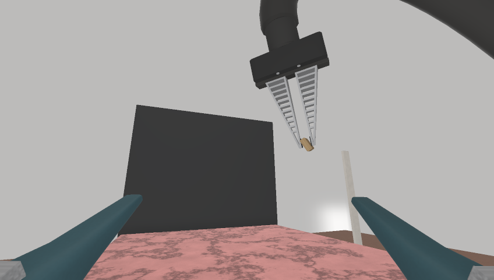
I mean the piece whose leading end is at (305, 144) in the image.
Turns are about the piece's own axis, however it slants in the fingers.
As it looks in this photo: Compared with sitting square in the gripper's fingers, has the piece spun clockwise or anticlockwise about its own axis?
Anticlockwise

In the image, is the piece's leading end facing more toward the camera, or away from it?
Toward

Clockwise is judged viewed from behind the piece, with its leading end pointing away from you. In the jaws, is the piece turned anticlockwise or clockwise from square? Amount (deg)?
Clockwise, 23°

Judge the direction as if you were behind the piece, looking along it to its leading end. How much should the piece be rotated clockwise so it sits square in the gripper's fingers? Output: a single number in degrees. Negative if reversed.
-23
